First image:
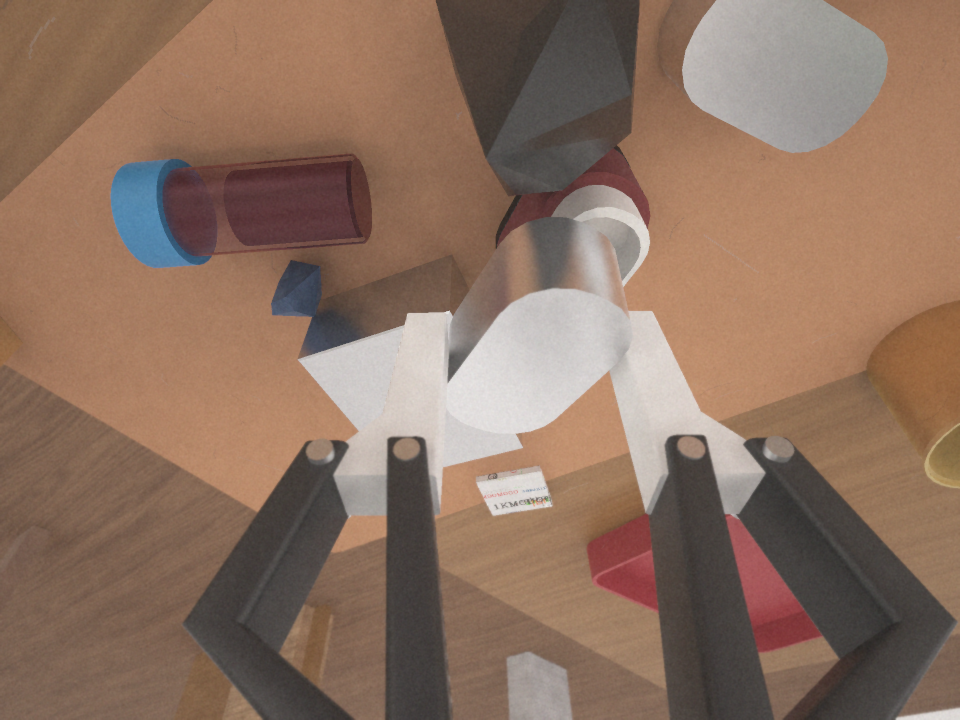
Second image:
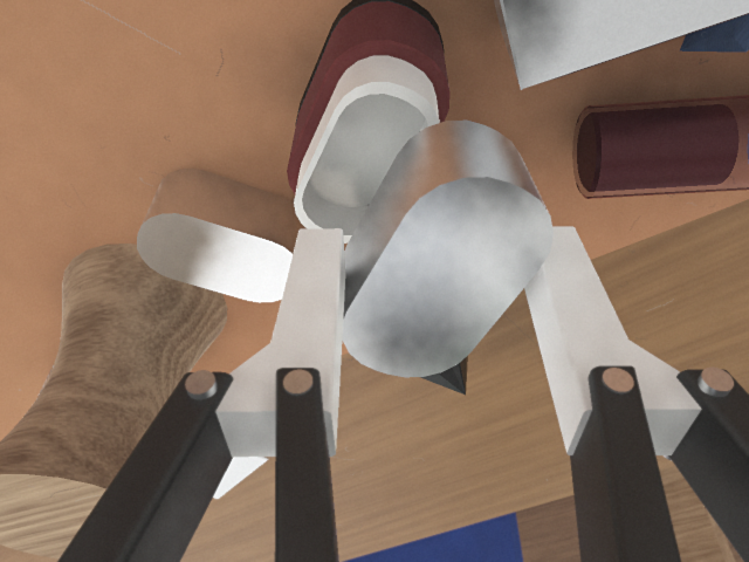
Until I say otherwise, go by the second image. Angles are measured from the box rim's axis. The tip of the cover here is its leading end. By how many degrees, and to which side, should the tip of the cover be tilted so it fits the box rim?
3° to the right
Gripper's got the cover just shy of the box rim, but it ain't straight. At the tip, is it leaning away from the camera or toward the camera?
Away
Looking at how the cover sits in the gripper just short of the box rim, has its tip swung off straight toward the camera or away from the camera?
Its tip has swung 6° away from the camera.
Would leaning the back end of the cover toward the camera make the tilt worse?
Yes
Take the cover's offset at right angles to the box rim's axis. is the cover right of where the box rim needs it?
yes
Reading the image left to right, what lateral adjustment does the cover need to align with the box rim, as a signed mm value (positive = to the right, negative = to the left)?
-15 mm
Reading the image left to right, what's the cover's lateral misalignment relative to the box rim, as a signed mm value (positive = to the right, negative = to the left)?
+15 mm
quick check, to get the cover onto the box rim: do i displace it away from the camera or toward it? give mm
toward the camera, 5 mm
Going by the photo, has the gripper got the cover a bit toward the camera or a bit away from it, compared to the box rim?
A bit away from the camera, 5 mm.
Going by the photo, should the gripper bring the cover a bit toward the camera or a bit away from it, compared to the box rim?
A bit toward the camera, 5 mm.
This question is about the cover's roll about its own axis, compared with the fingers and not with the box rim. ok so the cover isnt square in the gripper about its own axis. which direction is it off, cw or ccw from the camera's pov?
cw
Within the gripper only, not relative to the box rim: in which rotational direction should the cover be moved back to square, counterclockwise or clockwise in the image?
Counterclockwise
